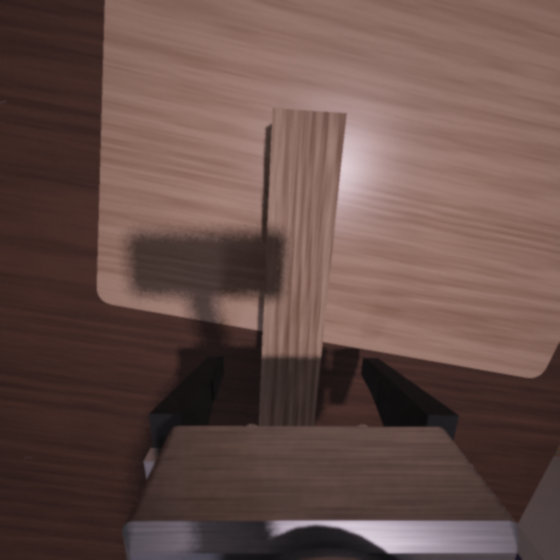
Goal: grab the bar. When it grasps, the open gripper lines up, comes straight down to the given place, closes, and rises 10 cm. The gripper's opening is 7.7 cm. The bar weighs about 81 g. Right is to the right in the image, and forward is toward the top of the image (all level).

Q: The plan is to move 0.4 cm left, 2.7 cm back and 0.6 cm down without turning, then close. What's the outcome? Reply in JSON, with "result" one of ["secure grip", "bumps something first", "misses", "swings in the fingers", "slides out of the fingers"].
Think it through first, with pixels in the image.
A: Open fingertips: (221, 399) and (348, 400)
Their height above the table: 1.1 cm
Way in: clear.
The fingers overlap it by 0.8 cm from their tips.
Width at the pads: 3.2 cm
Once gripped, the pads press on it head-on.
Weight: about 81 g
Center of mass: (291, 337), 4.1 cm horizontally from the middle of where it's gripped
The pads can hold that.
Answer: {"result": "secure grip"}

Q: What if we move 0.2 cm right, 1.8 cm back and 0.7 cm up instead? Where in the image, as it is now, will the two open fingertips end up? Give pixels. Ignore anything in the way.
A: (226, 401) and (366, 402)
